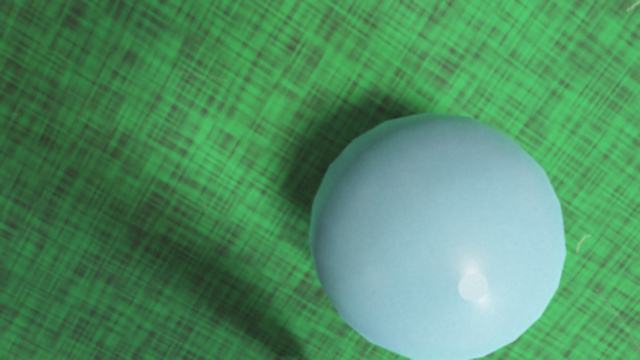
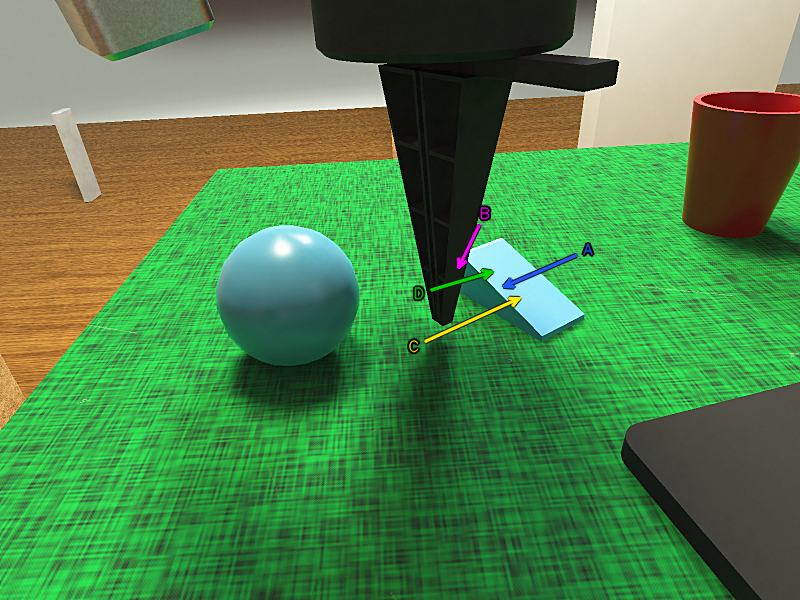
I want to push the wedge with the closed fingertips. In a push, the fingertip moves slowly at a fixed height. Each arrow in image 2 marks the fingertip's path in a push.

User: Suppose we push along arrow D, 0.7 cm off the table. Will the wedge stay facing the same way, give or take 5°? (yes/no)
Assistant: no
